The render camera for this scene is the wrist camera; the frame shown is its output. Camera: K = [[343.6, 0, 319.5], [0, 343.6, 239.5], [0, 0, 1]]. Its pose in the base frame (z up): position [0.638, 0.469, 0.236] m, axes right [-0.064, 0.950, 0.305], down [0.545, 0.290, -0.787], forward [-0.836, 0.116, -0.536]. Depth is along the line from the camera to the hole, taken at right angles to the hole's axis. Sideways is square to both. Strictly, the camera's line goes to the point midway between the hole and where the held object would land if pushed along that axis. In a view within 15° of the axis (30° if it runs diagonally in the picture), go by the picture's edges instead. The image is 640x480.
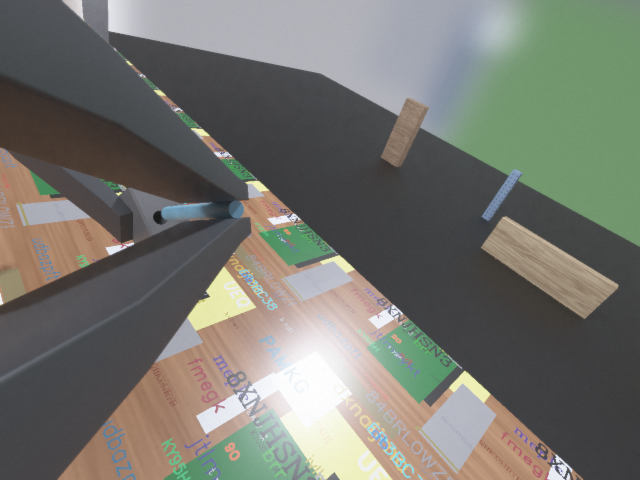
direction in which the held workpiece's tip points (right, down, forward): [-0.73, -0.03, 0.69]
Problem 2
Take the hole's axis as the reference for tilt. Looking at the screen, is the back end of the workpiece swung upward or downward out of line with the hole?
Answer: downward
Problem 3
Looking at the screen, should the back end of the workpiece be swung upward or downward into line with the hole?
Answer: upward
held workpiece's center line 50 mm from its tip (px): (225, 210)
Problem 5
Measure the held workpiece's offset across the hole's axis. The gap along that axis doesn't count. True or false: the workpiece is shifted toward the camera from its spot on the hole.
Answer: True
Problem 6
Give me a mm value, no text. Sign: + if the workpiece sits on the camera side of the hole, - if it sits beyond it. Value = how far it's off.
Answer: 0.9
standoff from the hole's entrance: 11.6 mm
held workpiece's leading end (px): (168, 213)
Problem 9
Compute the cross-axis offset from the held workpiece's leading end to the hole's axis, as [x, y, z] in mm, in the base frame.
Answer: [-0.7, 0.6, 0.0]
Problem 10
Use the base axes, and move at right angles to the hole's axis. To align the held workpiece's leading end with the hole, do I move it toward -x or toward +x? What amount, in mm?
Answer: -x, 0.7 mm
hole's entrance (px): (160, 217)
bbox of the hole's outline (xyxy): [153, 210, 167, 224]
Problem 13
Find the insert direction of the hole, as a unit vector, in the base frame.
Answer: [-0.46, -0.55, -0.70]
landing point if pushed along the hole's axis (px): (158, 217)
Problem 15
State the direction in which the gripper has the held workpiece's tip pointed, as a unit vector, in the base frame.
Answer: [-0.54, -0.62, -0.57]
